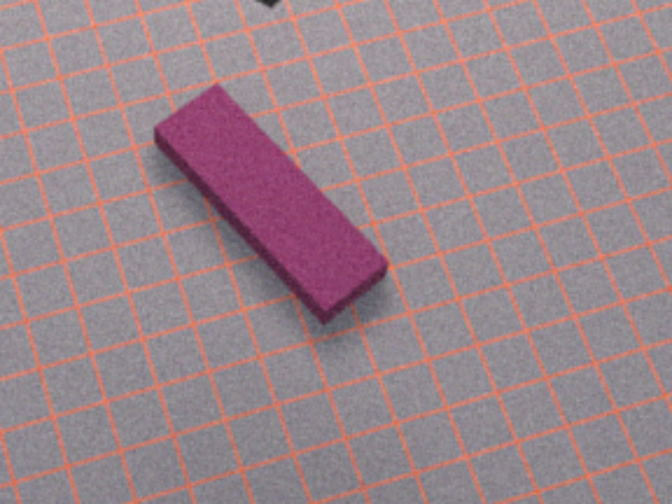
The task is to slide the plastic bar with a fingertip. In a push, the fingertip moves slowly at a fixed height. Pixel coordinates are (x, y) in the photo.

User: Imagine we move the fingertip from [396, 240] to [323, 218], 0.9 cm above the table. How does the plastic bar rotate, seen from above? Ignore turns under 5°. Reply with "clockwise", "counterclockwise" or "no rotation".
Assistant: clockwise
